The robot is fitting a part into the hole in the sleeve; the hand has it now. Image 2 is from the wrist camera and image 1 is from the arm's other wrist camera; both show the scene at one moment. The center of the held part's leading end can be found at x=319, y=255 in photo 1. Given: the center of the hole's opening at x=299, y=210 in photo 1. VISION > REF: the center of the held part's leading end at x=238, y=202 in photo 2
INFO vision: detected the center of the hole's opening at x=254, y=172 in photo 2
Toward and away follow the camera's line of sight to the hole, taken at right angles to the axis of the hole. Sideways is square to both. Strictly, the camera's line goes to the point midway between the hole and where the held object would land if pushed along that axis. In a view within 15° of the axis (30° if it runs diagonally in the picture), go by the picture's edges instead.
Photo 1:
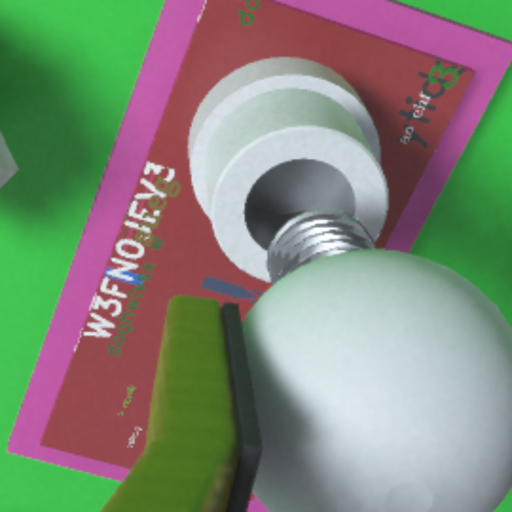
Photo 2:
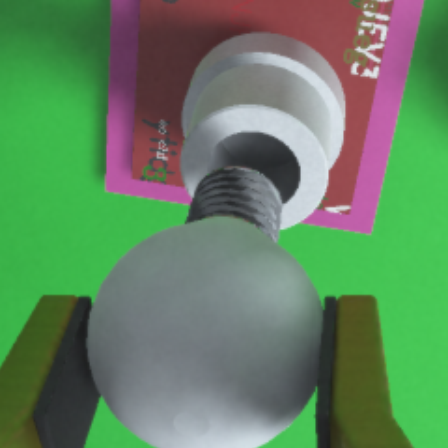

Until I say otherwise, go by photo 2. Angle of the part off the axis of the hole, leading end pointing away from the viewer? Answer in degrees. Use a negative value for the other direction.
-1
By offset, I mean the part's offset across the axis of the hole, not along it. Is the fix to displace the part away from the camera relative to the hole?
Yes
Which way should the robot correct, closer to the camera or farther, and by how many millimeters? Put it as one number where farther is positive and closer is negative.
+0.7 mm
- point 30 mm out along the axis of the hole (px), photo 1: x=338, y=329
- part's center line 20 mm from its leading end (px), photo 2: x=221, y=282
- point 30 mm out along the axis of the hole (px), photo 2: x=231, y=283
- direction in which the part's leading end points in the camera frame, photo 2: [0.00, -0.63, 0.78]
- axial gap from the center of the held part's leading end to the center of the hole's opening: 10.6 mm
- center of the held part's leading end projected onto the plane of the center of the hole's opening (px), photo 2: x=245, y=166
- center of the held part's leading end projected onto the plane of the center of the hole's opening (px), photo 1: x=307, y=218
